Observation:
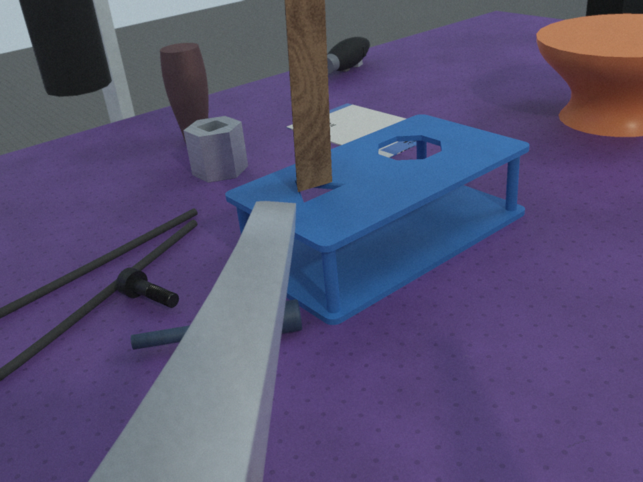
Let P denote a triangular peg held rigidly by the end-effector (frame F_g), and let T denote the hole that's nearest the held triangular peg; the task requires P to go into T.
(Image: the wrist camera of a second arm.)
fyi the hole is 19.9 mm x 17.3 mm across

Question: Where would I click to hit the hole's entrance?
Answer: (314, 188)
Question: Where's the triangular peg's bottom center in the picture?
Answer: (308, 183)
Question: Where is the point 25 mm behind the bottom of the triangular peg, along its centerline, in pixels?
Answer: (305, 123)
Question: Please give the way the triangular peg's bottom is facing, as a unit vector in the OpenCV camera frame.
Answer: [0.04, 0.89, 0.45]
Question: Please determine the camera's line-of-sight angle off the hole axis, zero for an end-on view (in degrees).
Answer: 65°
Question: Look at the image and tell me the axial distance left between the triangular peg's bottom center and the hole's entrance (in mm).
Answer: 0.9 mm
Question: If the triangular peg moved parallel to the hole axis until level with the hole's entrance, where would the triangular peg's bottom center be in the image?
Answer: (308, 185)
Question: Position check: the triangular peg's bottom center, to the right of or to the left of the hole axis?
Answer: left
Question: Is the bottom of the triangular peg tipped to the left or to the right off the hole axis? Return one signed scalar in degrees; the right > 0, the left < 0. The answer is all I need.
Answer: -3
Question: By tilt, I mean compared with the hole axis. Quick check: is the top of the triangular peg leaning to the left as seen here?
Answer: No.
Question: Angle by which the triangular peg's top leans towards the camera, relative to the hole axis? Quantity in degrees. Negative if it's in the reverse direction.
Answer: -3
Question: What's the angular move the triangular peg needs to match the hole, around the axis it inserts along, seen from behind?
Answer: 6 degrees counterclockwise
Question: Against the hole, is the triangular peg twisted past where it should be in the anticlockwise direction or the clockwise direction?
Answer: clockwise
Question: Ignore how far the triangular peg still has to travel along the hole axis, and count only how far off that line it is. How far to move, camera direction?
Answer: 3.5 mm toward the camera.
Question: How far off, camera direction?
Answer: 3.5 mm too far from the camera.
